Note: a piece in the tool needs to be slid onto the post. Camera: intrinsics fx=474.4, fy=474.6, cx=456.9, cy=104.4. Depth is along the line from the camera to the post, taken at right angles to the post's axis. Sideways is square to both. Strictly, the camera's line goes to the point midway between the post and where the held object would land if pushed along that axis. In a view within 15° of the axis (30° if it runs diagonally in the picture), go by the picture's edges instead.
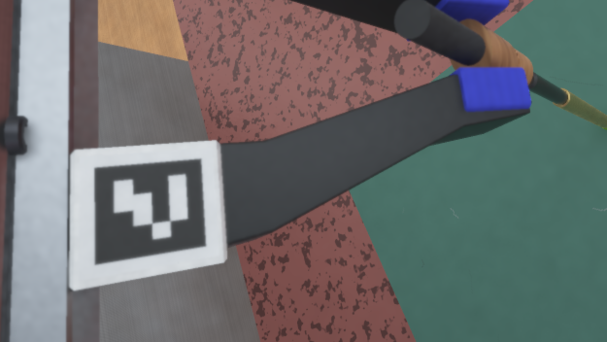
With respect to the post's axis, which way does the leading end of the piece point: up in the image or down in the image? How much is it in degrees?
Up, 0.1°

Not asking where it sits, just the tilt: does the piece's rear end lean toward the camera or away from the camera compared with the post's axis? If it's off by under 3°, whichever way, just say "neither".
neither

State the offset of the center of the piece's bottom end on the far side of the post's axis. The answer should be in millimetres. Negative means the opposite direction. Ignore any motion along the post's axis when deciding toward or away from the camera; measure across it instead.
0

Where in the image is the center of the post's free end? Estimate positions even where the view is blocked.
(527, 79)

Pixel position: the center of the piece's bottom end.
(514, 73)

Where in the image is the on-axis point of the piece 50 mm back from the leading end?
(423, 24)

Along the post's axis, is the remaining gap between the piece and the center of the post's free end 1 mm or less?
No

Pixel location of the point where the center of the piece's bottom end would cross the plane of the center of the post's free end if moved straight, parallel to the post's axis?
(527, 79)
